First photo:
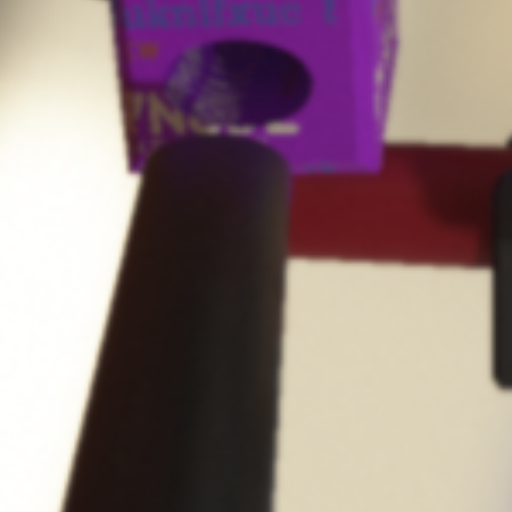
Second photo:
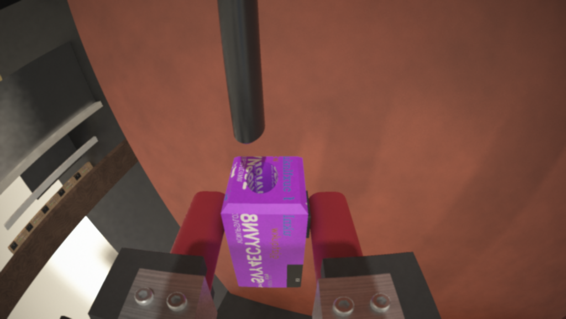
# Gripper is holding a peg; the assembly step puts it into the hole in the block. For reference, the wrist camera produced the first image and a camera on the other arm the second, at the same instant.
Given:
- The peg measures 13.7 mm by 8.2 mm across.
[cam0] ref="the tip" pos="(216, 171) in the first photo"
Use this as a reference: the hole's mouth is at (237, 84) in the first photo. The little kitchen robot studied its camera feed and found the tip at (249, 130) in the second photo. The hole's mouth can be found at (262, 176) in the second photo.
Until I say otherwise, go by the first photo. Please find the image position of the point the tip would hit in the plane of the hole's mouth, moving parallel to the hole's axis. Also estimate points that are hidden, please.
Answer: (240, 109)

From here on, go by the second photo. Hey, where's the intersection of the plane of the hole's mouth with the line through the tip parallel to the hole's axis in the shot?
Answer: (253, 176)

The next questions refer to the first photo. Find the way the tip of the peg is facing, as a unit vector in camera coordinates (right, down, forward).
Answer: [0.06, -0.55, 0.83]

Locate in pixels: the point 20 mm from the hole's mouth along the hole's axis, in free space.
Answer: (206, 163)

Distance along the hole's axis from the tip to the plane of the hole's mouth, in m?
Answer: 0.0156 m

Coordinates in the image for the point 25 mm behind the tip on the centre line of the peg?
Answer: (197, 303)

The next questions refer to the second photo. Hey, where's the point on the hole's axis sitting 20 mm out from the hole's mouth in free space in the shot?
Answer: (258, 114)

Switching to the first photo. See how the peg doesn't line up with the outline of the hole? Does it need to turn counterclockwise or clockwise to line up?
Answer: counterclockwise

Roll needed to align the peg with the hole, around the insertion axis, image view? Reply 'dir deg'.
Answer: ccw 4

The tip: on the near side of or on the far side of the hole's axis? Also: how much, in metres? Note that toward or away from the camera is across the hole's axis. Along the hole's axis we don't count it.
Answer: 0.0024 m to the far side

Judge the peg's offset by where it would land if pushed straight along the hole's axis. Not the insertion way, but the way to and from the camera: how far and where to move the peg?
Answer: 2.4 mm closer to the camera

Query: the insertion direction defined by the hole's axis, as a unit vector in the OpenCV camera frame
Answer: [0.15, -0.53, 0.83]

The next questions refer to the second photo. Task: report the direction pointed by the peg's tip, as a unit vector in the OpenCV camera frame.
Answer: [0.02, 0.77, 0.64]

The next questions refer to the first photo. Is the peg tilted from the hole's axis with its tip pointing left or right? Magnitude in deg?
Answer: 5° left

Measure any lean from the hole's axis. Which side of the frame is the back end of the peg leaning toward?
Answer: Right

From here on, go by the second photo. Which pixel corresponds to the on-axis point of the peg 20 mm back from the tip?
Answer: (242, 57)
